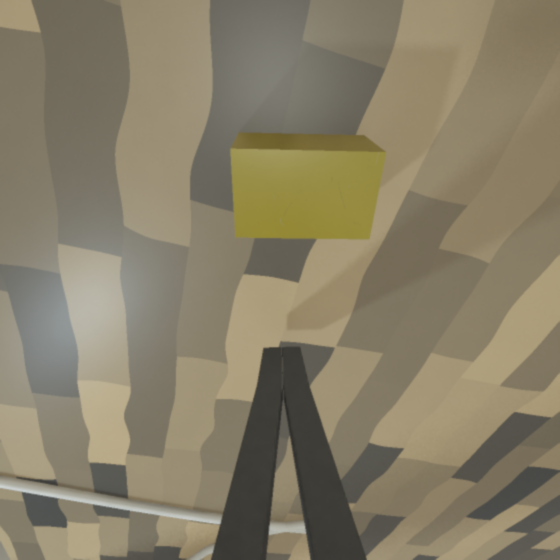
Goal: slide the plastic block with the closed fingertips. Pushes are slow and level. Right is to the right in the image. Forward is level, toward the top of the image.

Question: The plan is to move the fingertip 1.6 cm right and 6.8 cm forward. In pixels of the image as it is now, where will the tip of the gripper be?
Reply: (331, 208)

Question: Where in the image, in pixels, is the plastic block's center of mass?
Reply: (302, 184)

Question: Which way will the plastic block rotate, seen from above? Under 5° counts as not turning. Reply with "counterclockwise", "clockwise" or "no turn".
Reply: counterclockwise
